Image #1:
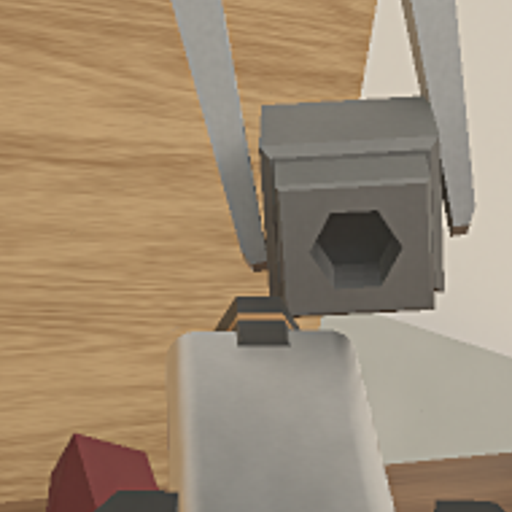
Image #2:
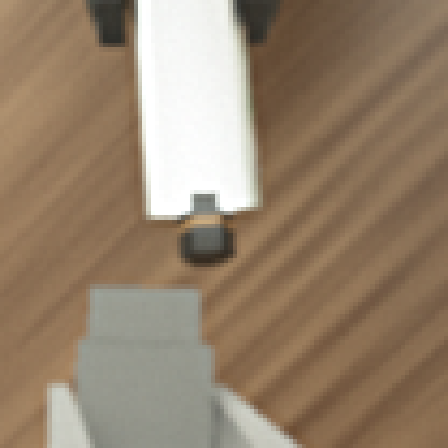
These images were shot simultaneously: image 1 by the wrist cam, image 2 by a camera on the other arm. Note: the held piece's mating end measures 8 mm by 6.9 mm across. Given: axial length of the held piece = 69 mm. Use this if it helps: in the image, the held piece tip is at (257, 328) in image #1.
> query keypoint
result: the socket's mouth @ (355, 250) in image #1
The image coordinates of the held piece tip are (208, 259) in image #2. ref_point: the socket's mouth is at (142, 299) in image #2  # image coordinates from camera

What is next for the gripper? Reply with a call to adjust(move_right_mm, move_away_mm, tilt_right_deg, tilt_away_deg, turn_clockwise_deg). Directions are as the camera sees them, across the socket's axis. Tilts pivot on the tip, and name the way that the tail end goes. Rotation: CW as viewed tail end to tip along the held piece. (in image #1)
adjust(9.3, -4.7, -4, -3, -5)
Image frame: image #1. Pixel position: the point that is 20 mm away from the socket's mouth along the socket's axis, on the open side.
(363, 333)
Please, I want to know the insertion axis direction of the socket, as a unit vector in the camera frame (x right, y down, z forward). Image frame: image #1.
[0.00, -0.37, 0.93]
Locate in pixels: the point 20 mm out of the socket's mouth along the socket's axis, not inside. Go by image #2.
(144, 164)
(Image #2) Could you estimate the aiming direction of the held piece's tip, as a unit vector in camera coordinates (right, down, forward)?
[0.00, 0.94, -0.33]
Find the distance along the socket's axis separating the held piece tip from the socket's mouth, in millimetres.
7.4
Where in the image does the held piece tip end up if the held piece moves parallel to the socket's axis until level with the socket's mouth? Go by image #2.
(208, 308)
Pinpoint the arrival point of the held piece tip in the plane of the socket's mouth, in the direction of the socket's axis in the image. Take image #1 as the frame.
(258, 298)
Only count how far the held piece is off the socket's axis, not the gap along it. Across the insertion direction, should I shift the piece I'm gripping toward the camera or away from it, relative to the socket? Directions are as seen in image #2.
I should shift it toward the camera.
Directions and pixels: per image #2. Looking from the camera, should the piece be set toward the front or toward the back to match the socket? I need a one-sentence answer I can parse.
It should be set toward the front.
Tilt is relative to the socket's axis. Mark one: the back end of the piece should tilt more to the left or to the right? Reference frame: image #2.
right
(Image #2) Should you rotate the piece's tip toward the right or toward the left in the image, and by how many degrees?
Toward the left, 5°
